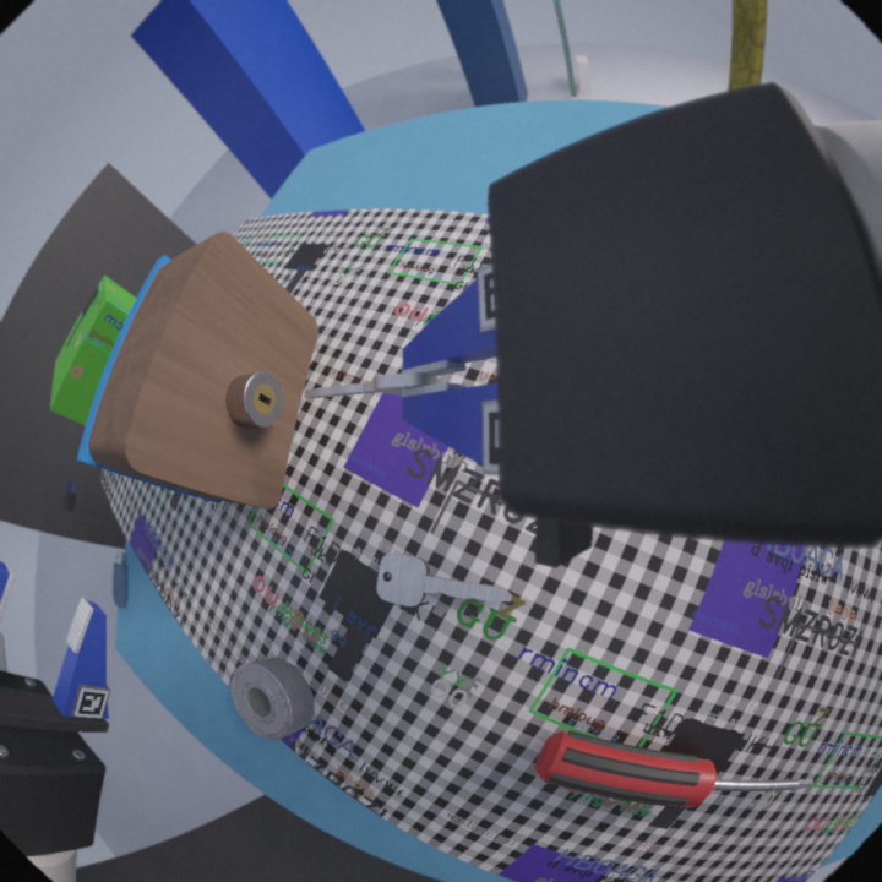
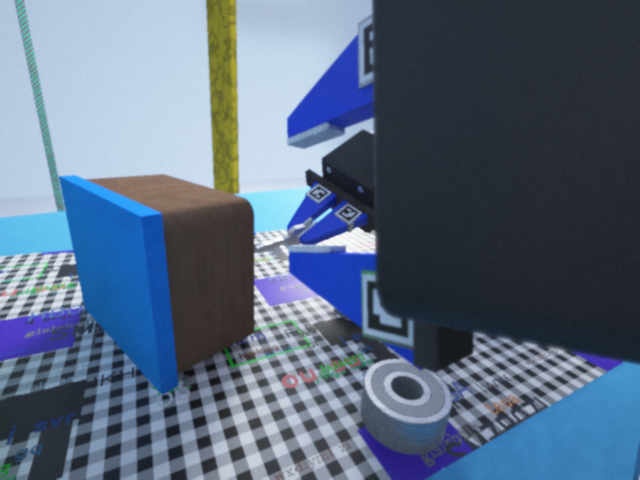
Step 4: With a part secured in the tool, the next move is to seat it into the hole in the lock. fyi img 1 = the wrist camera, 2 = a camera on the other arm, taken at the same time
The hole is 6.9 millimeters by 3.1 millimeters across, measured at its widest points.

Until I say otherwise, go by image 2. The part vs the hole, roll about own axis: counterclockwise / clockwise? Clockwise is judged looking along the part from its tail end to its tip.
counterclockwise

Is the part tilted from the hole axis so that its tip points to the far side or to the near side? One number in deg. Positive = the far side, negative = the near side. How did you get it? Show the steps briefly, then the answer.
Tip at [256, 248]
30 mm back along its center line: [286, 239]
If it were straight, that would be at [287, 239]
The difference has a component of 0.6 px to the far side
At about 0.88 px/mm, that's 0.6 / 0.88 = 0.7 mm
Its tail end leans asin(0.7 / 30) = 1° that way, so its tip points to the near side
Answer: -1
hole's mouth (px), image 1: [264, 399]
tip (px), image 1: [306, 394]
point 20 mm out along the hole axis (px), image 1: [301, 396]
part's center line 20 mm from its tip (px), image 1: [352, 389]
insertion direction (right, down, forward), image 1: [-0.95, 0.01, 0.33]
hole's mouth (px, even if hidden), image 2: [228, 258]
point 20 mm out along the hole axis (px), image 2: [252, 251]
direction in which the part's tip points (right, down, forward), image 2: [-0.63, 0.22, -0.75]
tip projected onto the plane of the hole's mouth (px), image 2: [227, 256]
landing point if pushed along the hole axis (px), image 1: [262, 397]

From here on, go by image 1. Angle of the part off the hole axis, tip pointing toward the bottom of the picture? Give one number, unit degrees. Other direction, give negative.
+1
